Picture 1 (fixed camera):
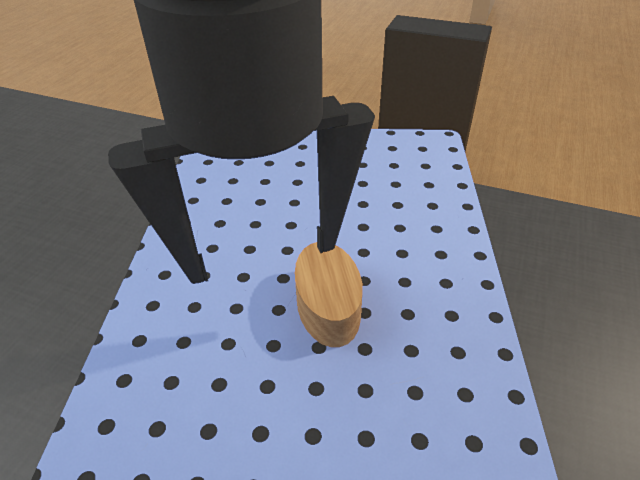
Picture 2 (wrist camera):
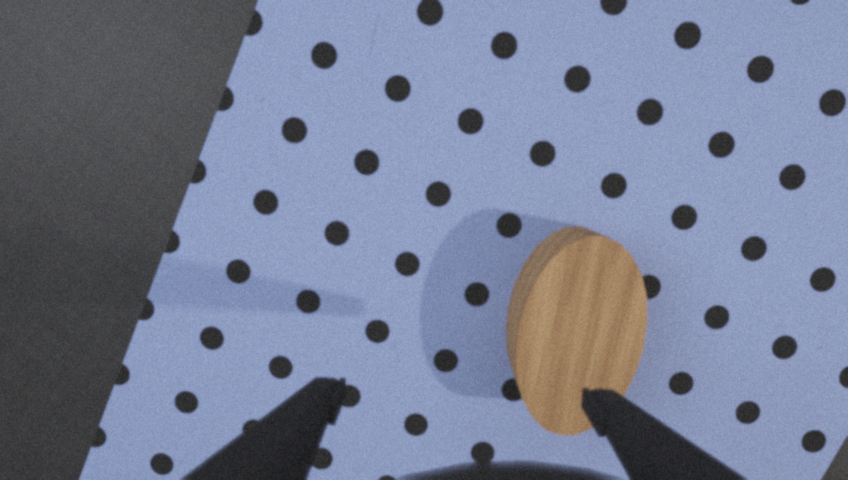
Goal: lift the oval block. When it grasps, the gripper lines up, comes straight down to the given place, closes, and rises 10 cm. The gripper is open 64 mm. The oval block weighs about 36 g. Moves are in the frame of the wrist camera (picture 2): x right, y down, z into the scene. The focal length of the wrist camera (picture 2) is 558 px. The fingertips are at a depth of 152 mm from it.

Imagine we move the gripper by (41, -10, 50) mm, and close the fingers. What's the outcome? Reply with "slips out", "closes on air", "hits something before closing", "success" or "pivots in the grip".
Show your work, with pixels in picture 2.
Open fingertips: (477, 324) and (654, 331)
Their height above the table: 7 mm
Way in: clear.
The fingers overlap it by 20 mm from their tips.
Width at the pads: 41 mm
Once gripped, the pads press on it head-on.
Weight: about 36 g
Center of mass: (571, 326), 3 mm horizontally from the middle of where it's gripped
The pads can hold that.
Answer: success

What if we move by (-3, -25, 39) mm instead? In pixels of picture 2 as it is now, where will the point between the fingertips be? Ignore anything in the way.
(446, 286)

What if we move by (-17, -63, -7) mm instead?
(399, 156)

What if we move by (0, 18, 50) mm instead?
(453, 404)

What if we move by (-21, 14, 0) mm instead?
(386, 444)

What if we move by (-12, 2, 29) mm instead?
(421, 374)

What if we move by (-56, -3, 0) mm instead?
(258, 381)

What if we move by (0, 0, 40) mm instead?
(455, 360)

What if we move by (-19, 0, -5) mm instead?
(391, 396)
